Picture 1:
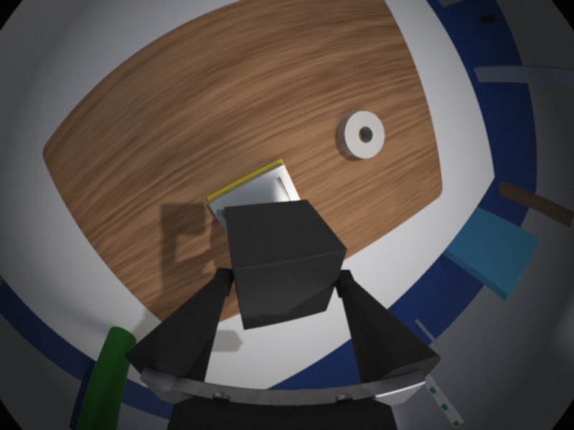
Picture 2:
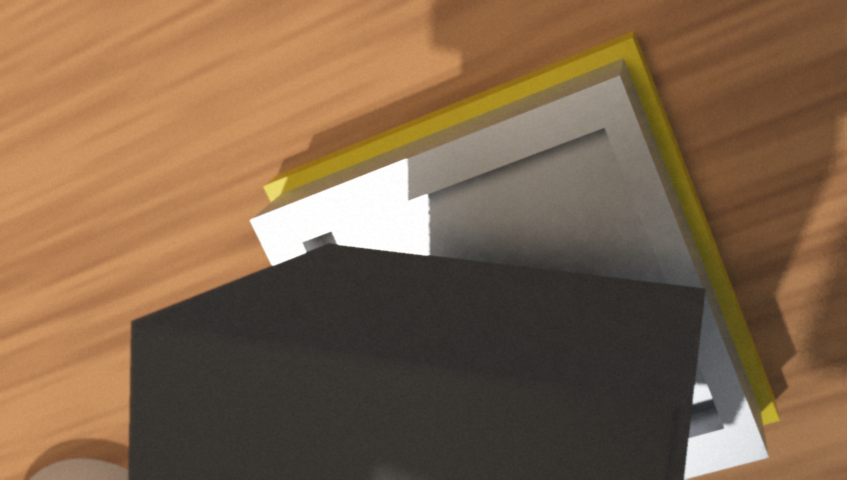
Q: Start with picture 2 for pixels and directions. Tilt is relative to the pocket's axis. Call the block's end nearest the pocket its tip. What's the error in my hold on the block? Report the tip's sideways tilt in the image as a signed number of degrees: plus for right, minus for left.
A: 7°

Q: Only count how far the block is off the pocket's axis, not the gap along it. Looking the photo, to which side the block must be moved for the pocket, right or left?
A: Left

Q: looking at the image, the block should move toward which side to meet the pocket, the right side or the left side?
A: the left side

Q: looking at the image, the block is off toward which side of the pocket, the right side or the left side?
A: the right side

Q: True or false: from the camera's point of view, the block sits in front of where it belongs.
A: False

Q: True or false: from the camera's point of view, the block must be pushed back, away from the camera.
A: False

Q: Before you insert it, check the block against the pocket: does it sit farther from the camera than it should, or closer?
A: Farther

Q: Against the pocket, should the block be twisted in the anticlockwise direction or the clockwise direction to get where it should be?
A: anticlockwise

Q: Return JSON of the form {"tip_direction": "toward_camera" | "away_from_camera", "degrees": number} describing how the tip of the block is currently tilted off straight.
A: {"tip_direction": "away_from_camera", "degrees": 9}

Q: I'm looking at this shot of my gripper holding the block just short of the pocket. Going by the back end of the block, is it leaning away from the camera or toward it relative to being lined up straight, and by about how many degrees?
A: Toward the camera, 9°
